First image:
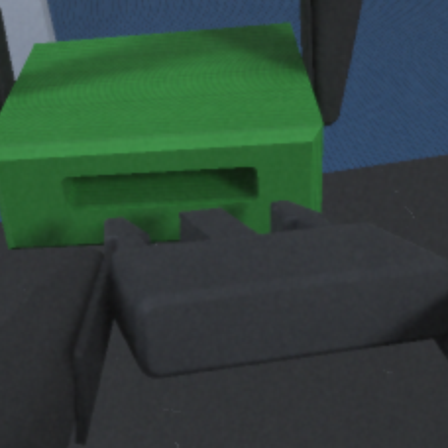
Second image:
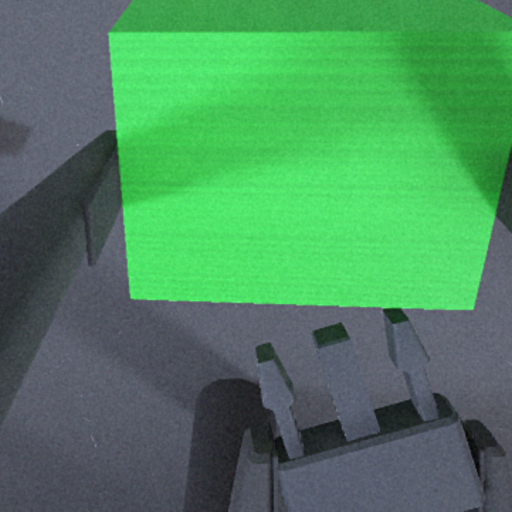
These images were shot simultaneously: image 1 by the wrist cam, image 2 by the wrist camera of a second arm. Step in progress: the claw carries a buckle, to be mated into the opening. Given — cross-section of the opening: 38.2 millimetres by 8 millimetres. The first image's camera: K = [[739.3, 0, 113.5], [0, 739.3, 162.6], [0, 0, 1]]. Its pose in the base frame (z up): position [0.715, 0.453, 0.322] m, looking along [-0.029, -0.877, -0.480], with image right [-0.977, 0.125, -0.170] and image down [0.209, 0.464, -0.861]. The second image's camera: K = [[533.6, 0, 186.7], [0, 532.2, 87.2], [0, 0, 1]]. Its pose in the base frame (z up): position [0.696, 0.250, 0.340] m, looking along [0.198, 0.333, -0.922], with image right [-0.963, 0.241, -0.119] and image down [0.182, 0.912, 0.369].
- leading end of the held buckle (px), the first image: (199,229)
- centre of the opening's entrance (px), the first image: (158,189)
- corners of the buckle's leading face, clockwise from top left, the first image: (103,218), (289,199), (290,239), (106,260)
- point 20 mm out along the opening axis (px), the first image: (154,251)
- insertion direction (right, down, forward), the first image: [0.09, -0.51, 0.86]
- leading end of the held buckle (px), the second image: (329,333)
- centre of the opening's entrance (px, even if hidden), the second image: (296,274)
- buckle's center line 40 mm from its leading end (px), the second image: (383,501)
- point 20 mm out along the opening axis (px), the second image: (291,343)
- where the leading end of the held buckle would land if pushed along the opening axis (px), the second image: (335,278)
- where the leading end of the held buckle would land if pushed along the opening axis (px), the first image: (199,182)
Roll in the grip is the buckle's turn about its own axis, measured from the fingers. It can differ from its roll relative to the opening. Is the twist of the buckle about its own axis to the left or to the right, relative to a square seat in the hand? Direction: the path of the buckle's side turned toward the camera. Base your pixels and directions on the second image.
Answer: left
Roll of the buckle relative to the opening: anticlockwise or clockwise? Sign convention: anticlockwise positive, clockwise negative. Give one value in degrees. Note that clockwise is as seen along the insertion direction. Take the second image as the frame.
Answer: -5
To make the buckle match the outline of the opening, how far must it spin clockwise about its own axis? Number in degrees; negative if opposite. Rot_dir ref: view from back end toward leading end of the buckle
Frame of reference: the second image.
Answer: -5
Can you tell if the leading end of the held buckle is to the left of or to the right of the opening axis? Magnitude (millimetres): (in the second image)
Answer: right, 7.9 mm
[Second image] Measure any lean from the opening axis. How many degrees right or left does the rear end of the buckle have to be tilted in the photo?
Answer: 22° left.
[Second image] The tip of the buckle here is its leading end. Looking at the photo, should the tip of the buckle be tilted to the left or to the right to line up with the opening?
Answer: To the right.
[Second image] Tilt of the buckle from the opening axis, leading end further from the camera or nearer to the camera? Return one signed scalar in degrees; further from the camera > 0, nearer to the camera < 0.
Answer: 15
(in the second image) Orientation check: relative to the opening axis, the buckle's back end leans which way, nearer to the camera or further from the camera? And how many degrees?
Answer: nearer, 15 deg
